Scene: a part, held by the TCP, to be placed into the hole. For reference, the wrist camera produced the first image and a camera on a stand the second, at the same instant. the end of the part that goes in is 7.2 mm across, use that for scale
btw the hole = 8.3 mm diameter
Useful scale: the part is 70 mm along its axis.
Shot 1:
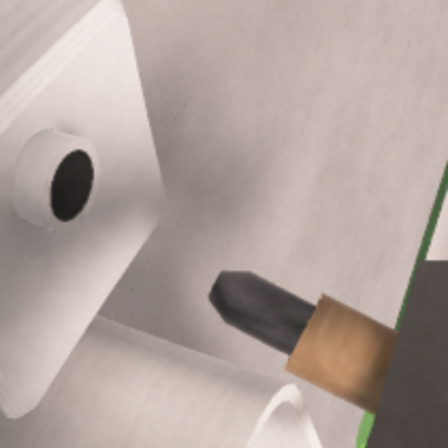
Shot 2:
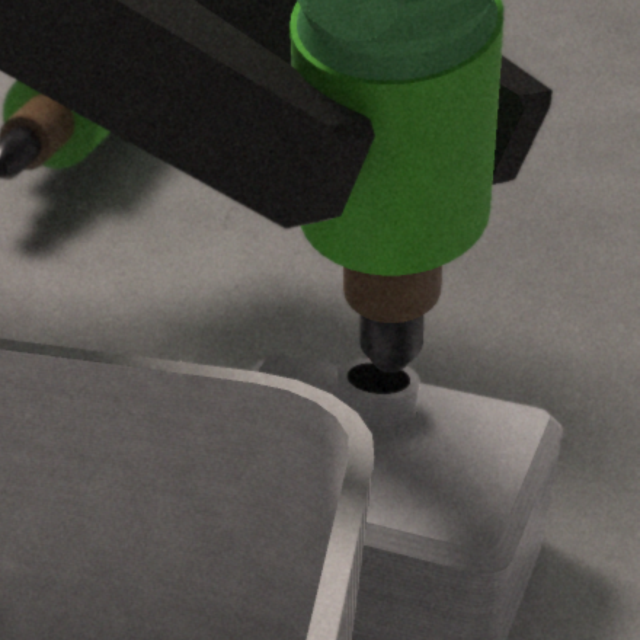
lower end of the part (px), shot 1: x=215, y=284
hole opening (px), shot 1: x=72, y=185
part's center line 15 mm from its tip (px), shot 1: x=321, y=340
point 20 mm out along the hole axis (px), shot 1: x=227, y=233
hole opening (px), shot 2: x=378, y=378
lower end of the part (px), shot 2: x=391, y=359
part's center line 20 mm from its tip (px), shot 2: x=392, y=240
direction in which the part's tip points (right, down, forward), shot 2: [0.19, 0.63, 0.75]
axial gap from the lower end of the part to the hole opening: 13 mm
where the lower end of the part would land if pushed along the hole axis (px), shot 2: x=379, y=451
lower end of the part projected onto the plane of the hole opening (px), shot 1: x=127, y=255
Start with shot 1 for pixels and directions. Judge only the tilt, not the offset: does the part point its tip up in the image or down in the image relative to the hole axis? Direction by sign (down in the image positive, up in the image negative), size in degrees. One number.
-11.2
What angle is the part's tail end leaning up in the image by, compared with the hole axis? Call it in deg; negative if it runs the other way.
-11.2
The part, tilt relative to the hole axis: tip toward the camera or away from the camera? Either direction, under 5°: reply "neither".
toward
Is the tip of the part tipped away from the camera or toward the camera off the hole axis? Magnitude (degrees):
16.3° toward
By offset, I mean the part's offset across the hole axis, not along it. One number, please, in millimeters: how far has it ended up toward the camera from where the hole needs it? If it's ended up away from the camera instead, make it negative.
-17 mm
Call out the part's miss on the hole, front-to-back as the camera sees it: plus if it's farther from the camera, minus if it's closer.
+17 mm
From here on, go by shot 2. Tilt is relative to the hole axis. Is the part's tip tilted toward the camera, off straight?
No.
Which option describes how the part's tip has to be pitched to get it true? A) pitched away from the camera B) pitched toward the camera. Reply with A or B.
B
